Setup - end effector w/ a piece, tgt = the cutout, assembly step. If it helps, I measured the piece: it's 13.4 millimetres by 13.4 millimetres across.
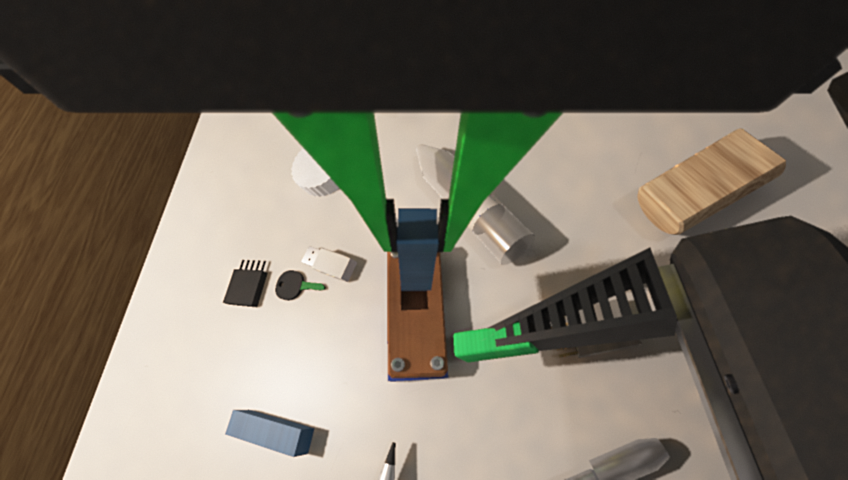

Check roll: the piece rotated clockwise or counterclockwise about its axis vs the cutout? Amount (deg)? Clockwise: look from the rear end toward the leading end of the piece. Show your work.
Across its leading end, its midline runs from (401, 276) to (431, 276)
Matched to the cutout, that would run from (401, 276) to (431, 275)
So it's rolled about 2° clockwise
Final answer: 2° clockwise

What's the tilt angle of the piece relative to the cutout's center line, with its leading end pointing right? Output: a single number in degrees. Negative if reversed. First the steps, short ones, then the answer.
Leading end at (416, 276)
30 mm back along its center line: (417, 249)
If it were straight, that would be at (415, 250)
The difference has a component of 1.1 px right
At about 2.64 px/mm, that's 1.1 / 2.64 = 0.4 mm
Its rear end leans asin(0.4 / 30) = 1° that way, so its leading end points left
Final answer: -1

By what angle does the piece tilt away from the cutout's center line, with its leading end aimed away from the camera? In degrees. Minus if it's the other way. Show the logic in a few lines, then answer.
If it were straight, the piece would be seen about 18° from end-on
It's seen about 20° from end-on
Its rear end leans 20 - 18 = 2° away from the camera, so its leading end points towards the camera
Final answer: -2

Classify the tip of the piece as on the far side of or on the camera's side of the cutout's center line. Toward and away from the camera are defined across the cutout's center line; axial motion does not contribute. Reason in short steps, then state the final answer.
Leading end at (416, 276), cutout at (414, 296)
Gap along the axis ≈ 39.0 mm
Pushed straight in, it lands at (416, 299)
Its miss has a component of 2.9 px towards the camera
Scale that way ≈ 1.79 px/mm
Offset = 2.9 / 1.79 = 1.6 mm
Final answer: Camera's side
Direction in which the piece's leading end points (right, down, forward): [-0.01, 0.44, 0.90]
